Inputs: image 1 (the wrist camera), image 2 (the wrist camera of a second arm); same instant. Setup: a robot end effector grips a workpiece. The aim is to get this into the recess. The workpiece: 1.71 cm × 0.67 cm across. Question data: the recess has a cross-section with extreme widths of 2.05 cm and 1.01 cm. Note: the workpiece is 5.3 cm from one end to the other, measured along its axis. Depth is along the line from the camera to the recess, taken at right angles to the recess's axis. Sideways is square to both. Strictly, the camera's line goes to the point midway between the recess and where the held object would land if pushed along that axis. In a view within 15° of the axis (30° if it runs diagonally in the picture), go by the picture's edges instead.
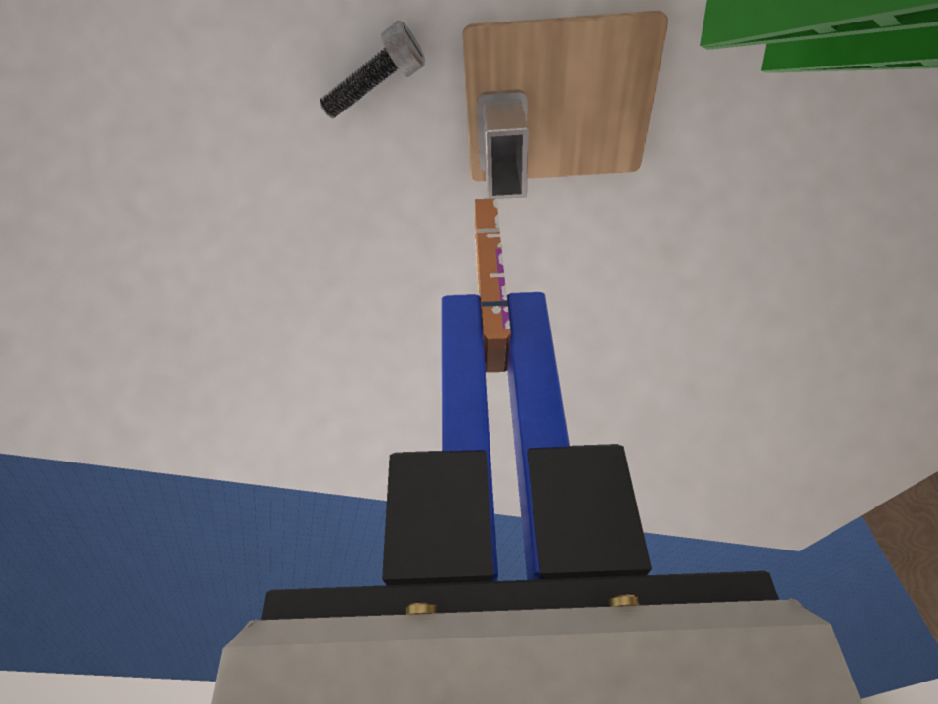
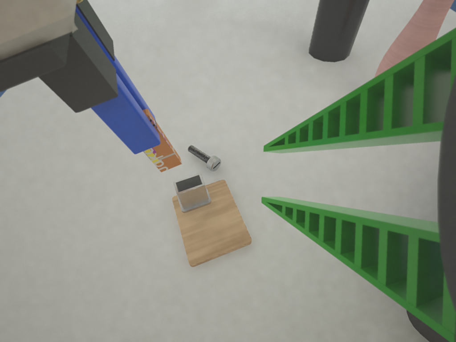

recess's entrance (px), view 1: [507, 166]
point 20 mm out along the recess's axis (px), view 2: [184, 169]
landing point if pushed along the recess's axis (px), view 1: [483, 191]

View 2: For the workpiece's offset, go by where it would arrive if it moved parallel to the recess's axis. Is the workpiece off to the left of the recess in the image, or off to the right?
It's off to the left.

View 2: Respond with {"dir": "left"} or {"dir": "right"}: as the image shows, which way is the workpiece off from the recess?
{"dir": "left"}
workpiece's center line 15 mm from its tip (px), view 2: [162, 154]
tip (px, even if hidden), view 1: [485, 219]
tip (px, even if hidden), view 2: [171, 165]
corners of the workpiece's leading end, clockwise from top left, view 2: [161, 166], [179, 159], [181, 164], [162, 171]
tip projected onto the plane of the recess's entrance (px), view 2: [176, 178]

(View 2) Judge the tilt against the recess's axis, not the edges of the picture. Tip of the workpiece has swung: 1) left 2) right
2

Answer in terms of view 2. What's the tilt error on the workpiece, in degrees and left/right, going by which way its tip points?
10° right

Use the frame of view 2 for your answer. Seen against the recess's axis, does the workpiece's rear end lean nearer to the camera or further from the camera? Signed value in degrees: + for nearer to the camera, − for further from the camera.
0
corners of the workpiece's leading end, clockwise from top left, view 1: [477, 200], [493, 199], [492, 236], [477, 237]
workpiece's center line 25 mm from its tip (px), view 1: [489, 276]

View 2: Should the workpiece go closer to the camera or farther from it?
Closer
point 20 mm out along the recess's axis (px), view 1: [511, 195]
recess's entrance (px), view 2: [188, 183]

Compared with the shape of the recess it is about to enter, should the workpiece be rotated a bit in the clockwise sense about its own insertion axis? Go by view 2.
No
